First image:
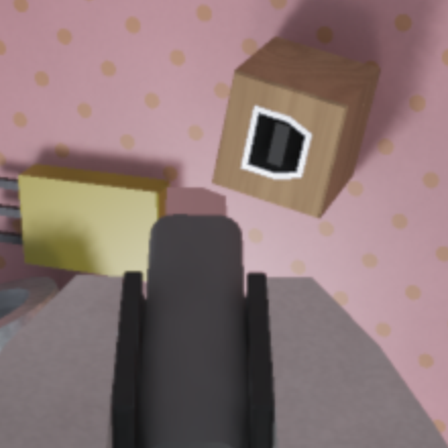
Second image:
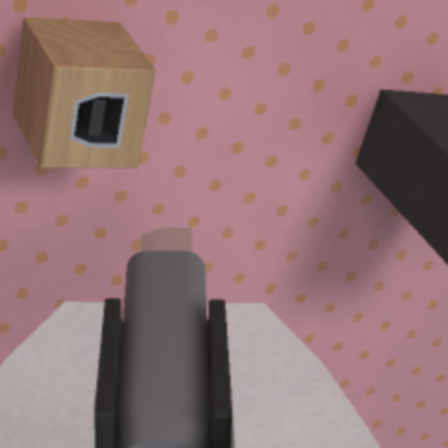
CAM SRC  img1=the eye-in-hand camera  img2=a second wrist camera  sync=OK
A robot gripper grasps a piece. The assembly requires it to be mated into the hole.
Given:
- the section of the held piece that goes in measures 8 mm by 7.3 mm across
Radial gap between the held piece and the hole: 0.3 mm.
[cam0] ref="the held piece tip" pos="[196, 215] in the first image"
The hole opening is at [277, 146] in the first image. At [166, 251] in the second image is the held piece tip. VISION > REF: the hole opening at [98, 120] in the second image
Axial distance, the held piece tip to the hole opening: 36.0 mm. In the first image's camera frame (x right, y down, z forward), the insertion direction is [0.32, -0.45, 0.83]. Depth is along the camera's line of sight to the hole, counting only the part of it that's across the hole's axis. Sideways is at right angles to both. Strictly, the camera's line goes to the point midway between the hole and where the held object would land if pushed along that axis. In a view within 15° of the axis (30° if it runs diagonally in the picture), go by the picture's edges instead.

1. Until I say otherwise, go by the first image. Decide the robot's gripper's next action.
Swing the piece's rear end 20° to the left and 6° toward the top of the picture, pivoting on its tip. Roll it 10° clockwise, as seen from its rear end. Move the piece 0.8 mm to the left and 2.9 mm toward the bottom of the picture. Then push it straight in.
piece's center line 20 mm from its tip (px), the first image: [195, 298]
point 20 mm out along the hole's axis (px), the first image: [232, 193]
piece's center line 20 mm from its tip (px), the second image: [165, 321]
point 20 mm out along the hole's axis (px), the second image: [136, 179]
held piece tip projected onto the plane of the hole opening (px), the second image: [95, 136]
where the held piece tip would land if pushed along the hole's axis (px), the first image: [282, 127]
